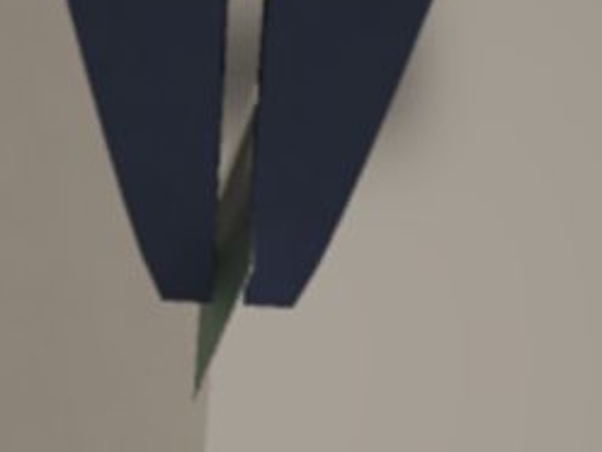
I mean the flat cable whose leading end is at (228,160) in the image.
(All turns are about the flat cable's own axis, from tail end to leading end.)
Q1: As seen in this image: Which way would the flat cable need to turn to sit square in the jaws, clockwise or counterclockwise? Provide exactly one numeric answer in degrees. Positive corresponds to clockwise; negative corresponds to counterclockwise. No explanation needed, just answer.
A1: -13
